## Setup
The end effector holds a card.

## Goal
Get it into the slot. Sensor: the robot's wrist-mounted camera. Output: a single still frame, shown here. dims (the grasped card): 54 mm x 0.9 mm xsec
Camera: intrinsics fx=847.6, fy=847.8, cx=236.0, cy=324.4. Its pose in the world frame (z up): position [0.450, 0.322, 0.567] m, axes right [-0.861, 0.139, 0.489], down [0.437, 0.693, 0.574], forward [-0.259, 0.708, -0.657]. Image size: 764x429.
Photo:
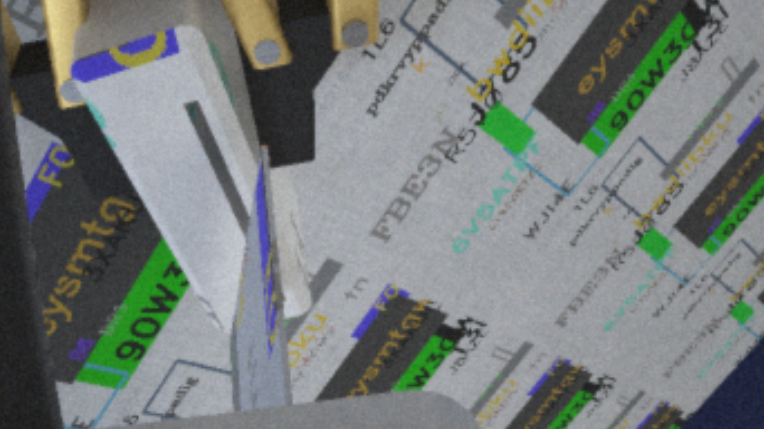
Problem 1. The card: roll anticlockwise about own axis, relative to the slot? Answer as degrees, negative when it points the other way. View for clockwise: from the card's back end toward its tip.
-23
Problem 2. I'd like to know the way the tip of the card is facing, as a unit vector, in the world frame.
[-0.46, -0.18, -0.87]
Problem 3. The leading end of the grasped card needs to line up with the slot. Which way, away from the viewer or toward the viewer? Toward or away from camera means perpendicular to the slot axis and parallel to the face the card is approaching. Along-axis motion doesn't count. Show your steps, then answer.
Tip at (245,257), slot at (241,215)
Gap along the axis ≈ 14.5 mm
Pushed straight in, it lands at (240,200)
Its miss has a component of 15.2 px toward the viewer
Scale that way ≈ 3.84 px/mm
Offset = 15.2 / 3.84 = 4.0 mm
Answer: away
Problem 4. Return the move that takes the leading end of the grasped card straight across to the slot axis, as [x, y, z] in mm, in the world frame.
[0.1, 3.9, -0.6]
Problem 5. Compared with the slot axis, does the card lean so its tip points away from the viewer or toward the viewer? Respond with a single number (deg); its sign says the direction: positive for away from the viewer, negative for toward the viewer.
-4
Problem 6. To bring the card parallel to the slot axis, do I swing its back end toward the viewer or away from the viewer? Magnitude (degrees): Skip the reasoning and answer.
toward, 4 degrees
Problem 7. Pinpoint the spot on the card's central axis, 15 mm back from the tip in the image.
(250,329)
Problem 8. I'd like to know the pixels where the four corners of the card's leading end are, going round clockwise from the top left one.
(260,151), (266,151), (234,338), (230,338)
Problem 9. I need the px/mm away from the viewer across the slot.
3.8
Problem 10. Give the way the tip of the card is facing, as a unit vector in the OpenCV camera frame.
[-0.05, -0.83, 0.56]
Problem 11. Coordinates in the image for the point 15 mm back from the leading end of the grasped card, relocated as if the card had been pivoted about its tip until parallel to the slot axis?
(251,325)
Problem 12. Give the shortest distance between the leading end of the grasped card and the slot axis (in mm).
4.0 mm
